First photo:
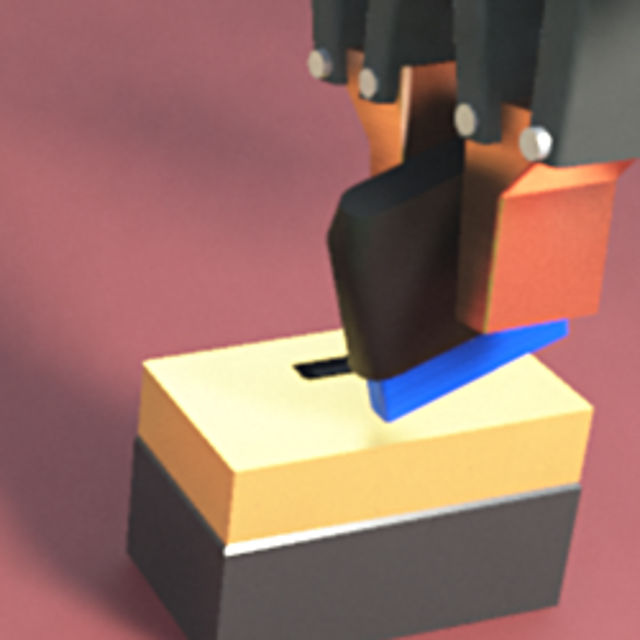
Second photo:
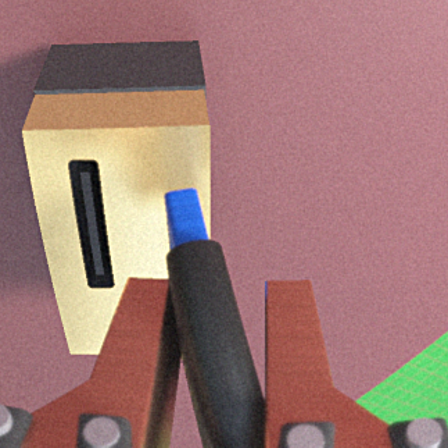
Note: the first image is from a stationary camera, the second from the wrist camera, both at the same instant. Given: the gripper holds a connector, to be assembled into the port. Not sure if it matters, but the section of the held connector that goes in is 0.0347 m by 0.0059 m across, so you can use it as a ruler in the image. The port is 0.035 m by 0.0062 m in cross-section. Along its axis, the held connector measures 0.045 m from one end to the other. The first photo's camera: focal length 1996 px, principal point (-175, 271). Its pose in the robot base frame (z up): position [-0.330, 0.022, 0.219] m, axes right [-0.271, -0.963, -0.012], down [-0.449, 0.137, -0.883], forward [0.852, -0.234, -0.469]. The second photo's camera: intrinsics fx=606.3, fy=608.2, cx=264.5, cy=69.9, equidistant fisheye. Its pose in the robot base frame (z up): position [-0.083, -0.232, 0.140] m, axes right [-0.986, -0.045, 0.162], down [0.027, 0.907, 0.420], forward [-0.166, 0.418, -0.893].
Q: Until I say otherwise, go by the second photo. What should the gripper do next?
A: Tilt the connector's rear end 9 degrees to the left and 19 degrees toward the viewer, pivoting on its leading end. Roll it 2 degrees clockwise, as seen from its rear end. Move the connector 18 mm to the left and 5 mm away from the viewer. Then guide it straight in.

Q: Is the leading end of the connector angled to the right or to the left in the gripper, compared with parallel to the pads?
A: Left
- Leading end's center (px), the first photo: (468, 370)
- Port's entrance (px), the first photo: (387, 358)
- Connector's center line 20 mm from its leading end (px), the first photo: (457, 283)
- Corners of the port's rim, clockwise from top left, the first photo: (288, 364), (466, 335), (486, 351), (305, 381)
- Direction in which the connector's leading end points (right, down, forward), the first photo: [0.29, 0.72, 0.63]
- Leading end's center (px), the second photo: (183, 238)
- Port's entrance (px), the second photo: (92, 229)
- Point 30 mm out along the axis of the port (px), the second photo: (82, 340)
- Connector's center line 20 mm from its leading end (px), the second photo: (205, 332)
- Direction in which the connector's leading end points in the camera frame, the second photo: [-0.26, -0.69, 0.68]
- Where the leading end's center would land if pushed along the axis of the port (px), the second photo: (181, 214)
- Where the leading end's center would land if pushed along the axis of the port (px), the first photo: (462, 409)

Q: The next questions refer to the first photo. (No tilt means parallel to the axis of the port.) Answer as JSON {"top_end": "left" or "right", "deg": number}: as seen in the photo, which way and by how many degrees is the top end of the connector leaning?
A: {"top_end": "left", "deg": 11}
